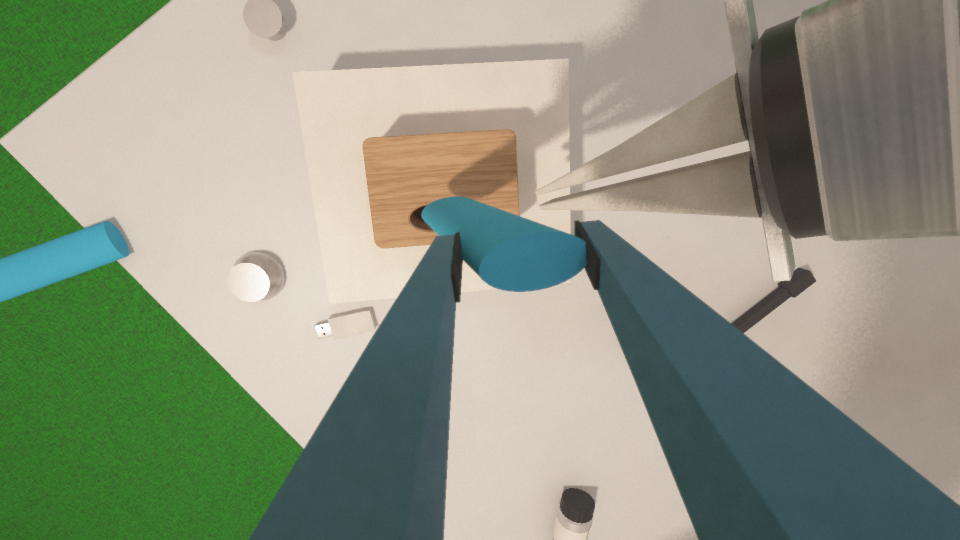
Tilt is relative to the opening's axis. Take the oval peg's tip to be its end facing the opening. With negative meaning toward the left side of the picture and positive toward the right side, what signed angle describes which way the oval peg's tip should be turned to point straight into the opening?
+9°

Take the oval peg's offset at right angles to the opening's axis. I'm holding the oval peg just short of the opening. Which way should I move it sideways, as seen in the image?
Left.

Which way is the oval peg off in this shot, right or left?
It's off to the right.

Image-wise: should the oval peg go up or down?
Down

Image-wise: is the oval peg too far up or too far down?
Too far up

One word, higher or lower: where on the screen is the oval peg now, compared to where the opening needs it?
higher

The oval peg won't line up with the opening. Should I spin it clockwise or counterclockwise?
Spin it 2° clockwise.

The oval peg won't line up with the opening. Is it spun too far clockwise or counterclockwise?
It's spun 2° too far counterclockwise.
